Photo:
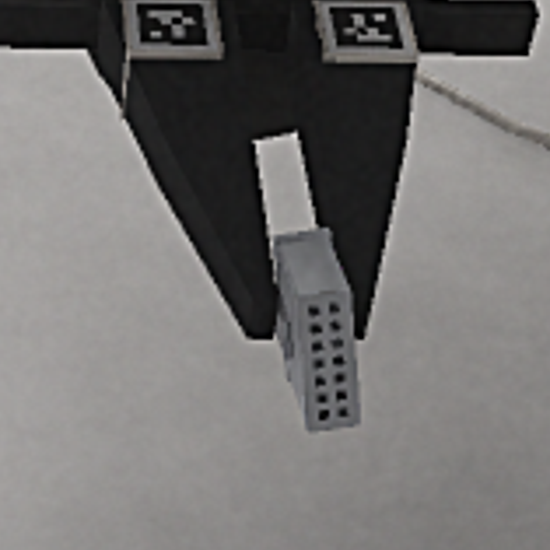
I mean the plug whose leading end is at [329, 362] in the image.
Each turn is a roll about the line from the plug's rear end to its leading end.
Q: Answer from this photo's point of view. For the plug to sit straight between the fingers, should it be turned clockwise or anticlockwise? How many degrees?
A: 10 degrees clockwise
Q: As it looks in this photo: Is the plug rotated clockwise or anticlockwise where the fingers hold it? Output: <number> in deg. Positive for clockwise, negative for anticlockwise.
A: -10
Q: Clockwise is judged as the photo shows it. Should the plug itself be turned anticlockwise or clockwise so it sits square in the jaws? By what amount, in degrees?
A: 10 degrees clockwise
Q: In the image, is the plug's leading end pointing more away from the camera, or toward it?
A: Toward
